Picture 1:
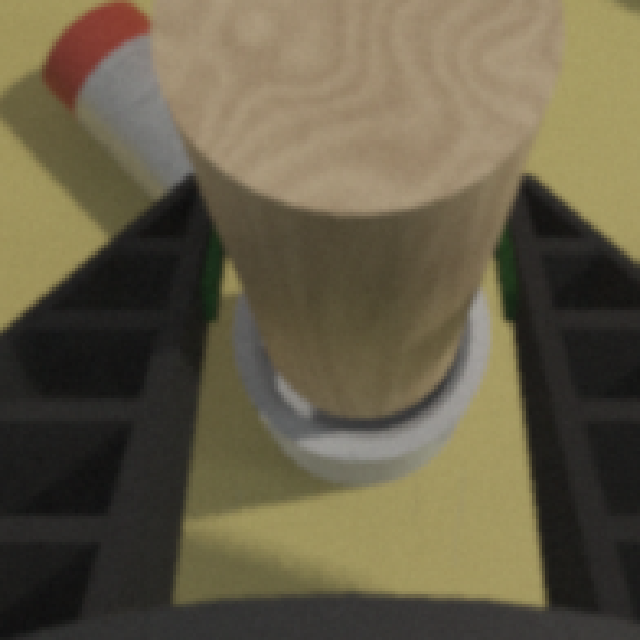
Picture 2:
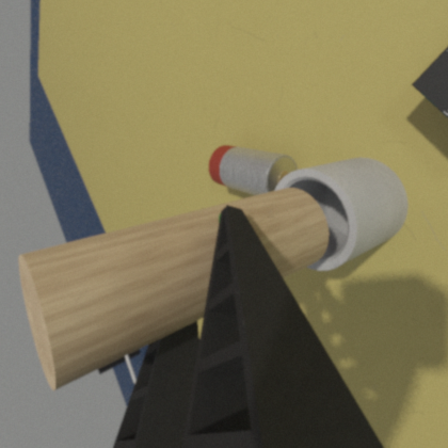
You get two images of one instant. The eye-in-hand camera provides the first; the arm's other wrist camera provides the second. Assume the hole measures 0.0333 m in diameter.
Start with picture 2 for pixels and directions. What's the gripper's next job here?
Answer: It's lined up and straight, so slide it straight in.
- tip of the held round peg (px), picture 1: (361, 316)
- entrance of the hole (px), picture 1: (361, 328)
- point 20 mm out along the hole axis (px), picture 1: (361, 296)
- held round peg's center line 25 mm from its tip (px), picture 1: (361, 270)
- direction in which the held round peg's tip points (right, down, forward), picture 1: [0.00, 0.39, 0.92]
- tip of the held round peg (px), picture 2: (294, 226)
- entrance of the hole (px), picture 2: (308, 220)
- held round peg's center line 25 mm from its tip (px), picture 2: (247, 243)
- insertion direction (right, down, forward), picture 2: [0.78, -0.17, 0.61]
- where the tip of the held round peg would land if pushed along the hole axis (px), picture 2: (309, 221)
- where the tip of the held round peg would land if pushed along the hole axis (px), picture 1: (361, 330)
